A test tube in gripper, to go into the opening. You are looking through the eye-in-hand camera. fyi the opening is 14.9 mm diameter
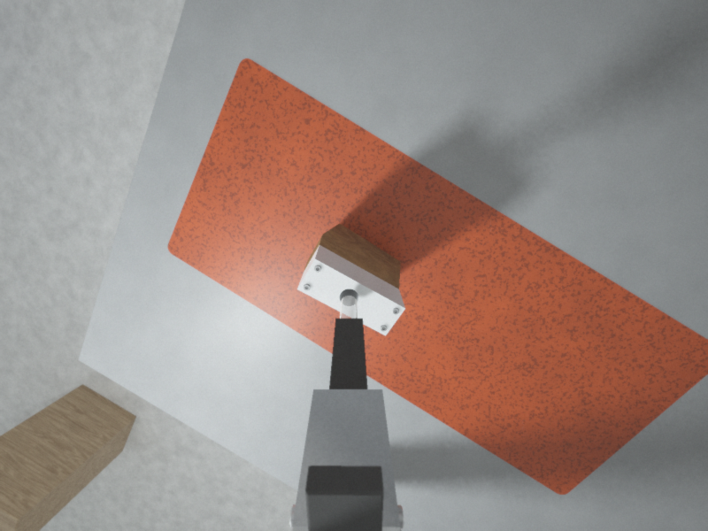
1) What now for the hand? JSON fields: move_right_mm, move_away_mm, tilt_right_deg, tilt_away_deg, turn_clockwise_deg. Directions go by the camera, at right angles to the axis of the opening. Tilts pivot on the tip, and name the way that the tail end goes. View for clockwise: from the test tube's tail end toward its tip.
{"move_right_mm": 0.0, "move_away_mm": 0.0, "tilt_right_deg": 0, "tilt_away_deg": 0, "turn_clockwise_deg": 0}
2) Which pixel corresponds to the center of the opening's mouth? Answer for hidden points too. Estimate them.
[349, 297]
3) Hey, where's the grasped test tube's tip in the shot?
[349, 302]
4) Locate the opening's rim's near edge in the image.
[349, 288]
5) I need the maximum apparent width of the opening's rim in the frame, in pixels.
19
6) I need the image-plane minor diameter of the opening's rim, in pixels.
17
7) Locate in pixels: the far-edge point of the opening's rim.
[348, 306]
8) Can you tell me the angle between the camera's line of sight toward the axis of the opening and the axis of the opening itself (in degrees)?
25
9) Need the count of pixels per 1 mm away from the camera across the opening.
1.2
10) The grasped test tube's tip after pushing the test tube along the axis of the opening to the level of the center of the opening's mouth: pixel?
[349, 297]
